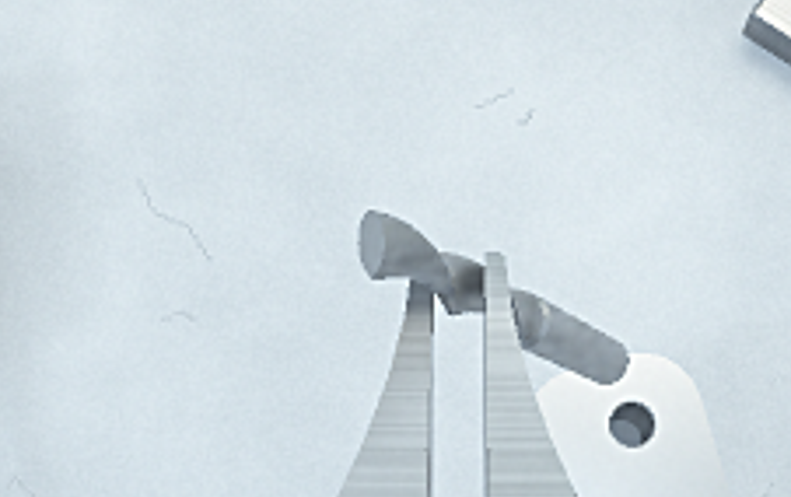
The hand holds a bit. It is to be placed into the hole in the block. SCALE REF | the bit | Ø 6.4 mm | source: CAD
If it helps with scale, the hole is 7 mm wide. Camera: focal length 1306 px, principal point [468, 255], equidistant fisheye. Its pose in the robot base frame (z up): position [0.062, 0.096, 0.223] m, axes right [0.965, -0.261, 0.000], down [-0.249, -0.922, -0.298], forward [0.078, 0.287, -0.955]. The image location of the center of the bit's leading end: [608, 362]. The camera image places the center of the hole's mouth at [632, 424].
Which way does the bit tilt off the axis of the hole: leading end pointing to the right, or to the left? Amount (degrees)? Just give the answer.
26.3 deg right
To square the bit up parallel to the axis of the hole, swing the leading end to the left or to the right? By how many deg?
26.3 deg left
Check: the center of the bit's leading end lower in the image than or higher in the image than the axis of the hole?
higher
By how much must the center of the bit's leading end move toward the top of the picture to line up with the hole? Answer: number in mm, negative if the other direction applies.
-4
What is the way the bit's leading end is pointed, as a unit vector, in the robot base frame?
[0.43, -0.10, -0.90]
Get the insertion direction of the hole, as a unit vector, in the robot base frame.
[0.00, 0.00, -1.00]
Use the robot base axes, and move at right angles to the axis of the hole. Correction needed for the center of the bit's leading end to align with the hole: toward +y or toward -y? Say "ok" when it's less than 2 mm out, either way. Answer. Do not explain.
-y
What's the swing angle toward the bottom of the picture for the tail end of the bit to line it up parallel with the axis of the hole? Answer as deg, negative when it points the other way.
-1.0
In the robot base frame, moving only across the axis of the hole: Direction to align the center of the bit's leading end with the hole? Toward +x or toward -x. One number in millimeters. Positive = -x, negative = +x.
-5
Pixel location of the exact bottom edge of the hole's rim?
[633, 445]
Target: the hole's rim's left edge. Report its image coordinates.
[610, 424]
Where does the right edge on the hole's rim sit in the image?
[654, 423]
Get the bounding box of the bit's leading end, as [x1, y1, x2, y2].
[591, 344, 626, 381]
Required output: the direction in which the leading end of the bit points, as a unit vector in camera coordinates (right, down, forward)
[0.44, 0.25, 0.86]
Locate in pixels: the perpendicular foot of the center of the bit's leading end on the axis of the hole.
[657, 387]
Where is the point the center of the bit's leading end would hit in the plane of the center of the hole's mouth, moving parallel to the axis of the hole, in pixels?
[589, 402]
